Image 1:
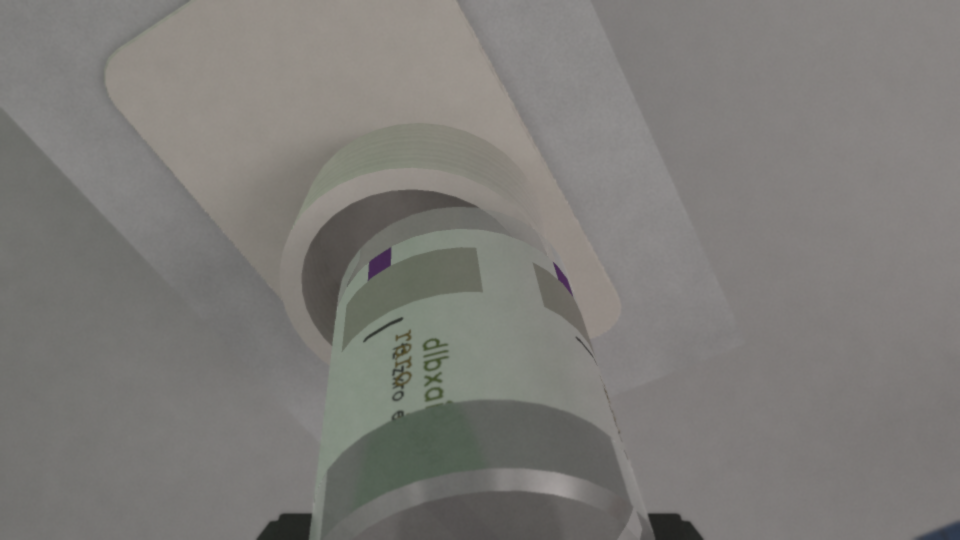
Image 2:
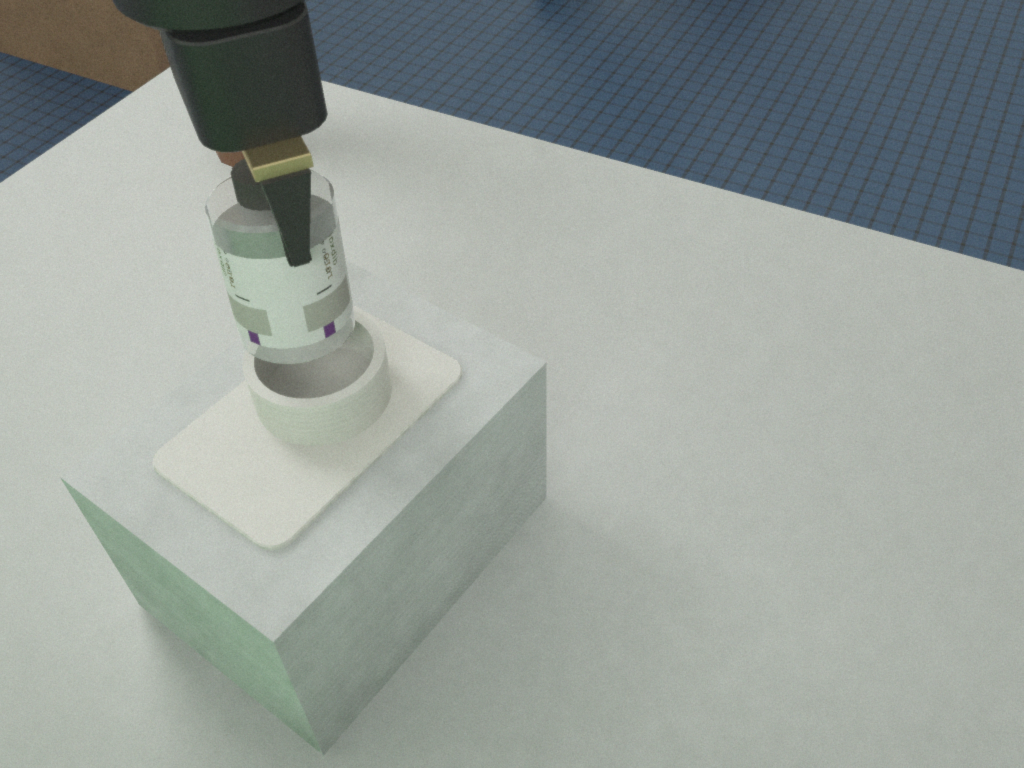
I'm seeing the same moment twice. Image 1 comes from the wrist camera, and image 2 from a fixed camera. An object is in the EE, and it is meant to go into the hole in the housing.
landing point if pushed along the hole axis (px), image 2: (302, 342)
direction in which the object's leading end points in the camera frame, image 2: [0.02, 0.75, 0.66]
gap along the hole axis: 9 mm

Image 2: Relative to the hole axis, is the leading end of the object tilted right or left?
left

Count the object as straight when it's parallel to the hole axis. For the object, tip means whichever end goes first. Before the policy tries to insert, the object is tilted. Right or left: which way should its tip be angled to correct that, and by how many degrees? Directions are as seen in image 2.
Right, 2 degrees

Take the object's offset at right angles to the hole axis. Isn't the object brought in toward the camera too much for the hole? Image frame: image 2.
No

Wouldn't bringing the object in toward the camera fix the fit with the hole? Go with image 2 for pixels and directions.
Yes
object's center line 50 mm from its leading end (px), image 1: (472, 473)
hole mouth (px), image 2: (314, 354)
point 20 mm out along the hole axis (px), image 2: (306, 323)
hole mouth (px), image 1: (416, 293)

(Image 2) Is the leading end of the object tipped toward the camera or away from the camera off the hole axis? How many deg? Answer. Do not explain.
toward, 5°

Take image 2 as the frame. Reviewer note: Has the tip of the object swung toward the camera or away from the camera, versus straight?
The tip has swung 5° toward the camera.

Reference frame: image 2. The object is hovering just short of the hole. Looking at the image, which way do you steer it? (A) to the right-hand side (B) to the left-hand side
A

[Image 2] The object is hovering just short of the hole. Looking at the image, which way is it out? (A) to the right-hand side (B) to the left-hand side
B
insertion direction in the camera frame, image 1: [0.00, -0.54, 0.84]
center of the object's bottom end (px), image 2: (298, 329)
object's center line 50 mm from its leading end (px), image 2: (279, 240)
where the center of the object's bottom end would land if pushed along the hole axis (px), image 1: (456, 282)
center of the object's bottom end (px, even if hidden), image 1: (455, 302)

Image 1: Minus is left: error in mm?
9 mm

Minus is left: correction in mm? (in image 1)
-9 mm
